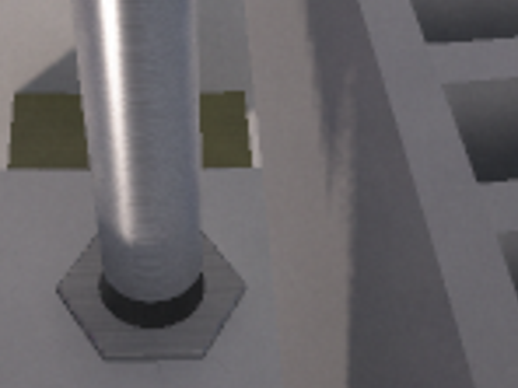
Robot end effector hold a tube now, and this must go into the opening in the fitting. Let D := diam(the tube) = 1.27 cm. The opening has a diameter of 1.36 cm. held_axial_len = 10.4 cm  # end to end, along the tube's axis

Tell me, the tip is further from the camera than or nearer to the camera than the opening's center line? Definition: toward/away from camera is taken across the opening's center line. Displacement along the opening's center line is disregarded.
further
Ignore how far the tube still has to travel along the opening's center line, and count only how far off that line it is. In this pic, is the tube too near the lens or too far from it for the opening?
Too far
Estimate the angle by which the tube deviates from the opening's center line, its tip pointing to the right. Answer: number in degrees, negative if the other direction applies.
3
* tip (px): [152, 260]
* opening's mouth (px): [151, 285]
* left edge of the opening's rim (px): [98, 283]
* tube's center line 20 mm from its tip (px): [145, 167]
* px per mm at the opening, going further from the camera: 6.3
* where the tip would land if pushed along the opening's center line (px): [151, 273]
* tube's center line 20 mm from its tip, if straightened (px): [154, 167]
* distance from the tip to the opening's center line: 2 mm
